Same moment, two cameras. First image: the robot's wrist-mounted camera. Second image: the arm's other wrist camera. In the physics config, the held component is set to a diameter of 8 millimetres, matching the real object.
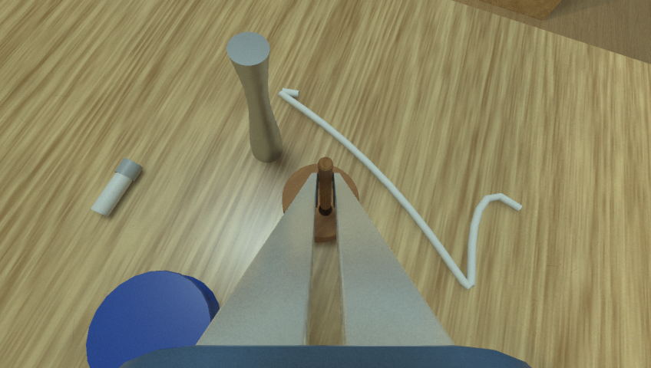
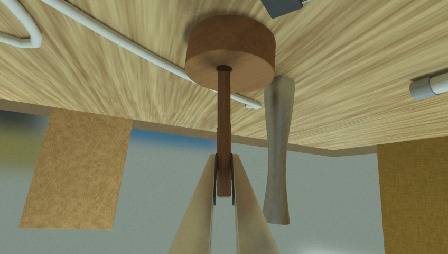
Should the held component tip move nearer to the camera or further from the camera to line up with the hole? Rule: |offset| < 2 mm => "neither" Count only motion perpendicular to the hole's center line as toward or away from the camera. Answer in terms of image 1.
Nearer
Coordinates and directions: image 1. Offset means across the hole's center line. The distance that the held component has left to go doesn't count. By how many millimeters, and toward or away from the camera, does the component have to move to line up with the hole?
3.1 mm toward the camera.
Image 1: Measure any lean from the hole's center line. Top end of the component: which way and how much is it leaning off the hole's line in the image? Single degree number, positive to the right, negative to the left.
-5°
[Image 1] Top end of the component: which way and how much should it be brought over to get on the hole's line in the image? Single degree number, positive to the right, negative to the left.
5°
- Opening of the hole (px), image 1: (325, 209)
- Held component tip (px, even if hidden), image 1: (325, 204)
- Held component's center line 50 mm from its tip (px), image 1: (325, 180)
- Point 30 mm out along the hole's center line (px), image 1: (329, 196)
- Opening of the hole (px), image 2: (224, 69)
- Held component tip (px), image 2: (224, 72)
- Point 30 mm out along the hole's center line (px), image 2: (219, 116)
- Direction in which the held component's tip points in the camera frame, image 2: [0.00, -0.97, 0.23]
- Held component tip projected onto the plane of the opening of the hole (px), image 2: (224, 71)
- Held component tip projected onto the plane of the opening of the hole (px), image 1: (325, 205)
